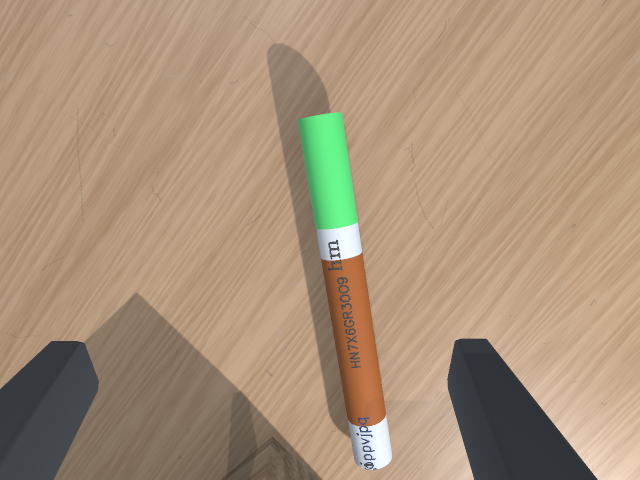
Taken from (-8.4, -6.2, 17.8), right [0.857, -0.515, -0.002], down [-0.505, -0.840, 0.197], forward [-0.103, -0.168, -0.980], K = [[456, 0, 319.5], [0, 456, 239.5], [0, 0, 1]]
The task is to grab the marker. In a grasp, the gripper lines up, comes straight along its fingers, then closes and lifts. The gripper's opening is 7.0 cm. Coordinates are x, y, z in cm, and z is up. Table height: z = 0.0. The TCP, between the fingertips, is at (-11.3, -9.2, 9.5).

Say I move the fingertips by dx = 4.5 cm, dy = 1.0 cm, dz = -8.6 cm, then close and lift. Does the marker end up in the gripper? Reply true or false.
true

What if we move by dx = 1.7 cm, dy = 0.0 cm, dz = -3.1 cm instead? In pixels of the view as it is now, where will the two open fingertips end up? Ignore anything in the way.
(205, 275) and (477, 273)

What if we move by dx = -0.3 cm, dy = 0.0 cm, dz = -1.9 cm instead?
(120, 332) and (416, 331)

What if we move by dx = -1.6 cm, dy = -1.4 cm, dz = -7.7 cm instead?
(180, 317) and (370, 316)

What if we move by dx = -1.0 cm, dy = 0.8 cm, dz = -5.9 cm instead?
(142, 272) and (359, 270)

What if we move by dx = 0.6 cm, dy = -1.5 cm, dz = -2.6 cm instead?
(195, 349) and (469, 348)
